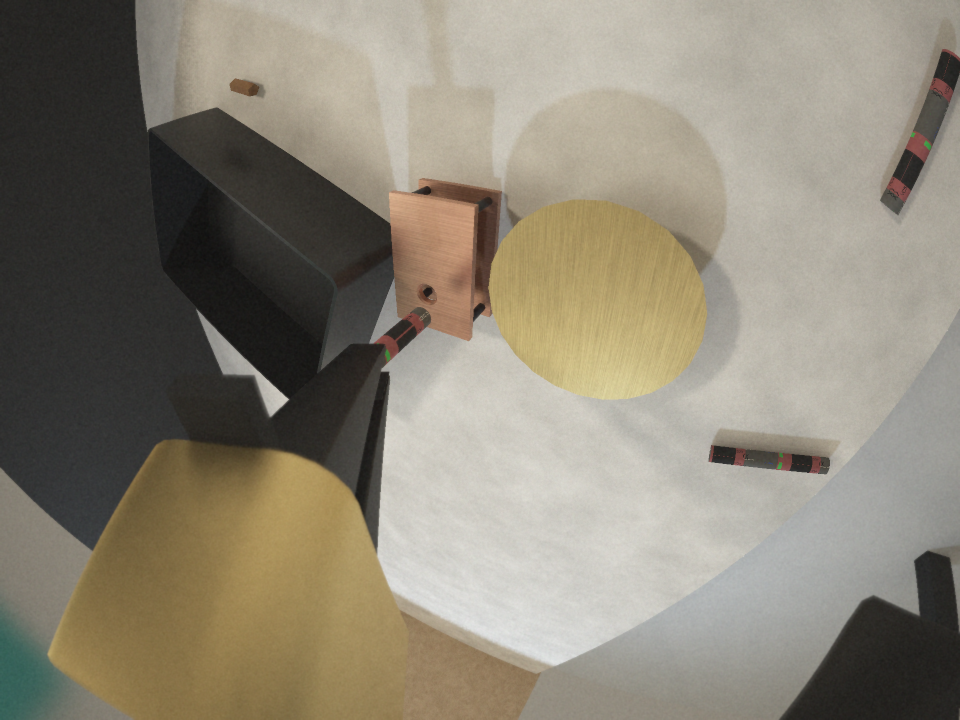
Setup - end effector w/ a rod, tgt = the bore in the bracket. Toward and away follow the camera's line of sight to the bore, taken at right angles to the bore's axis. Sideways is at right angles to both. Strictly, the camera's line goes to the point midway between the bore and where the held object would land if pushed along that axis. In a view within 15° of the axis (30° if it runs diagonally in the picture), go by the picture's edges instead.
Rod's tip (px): (422, 316)
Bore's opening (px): (426, 294)
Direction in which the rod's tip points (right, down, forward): [0.44, -0.54, 0.72]
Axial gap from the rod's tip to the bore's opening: 18.7 mm
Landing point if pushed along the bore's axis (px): (441, 298)
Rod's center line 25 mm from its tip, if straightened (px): (392, 344)
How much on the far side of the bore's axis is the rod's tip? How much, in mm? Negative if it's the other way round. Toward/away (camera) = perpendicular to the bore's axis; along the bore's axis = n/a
-6.0
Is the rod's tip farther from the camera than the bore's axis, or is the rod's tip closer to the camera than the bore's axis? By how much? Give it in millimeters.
Closer, 6.0 mm
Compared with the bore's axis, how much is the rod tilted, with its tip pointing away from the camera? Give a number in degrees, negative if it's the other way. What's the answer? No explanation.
1.8
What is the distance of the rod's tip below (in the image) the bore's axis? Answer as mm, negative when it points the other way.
6.8
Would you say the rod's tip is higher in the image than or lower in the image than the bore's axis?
Lower
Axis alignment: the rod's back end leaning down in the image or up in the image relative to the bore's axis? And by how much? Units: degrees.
Up, 1.4°
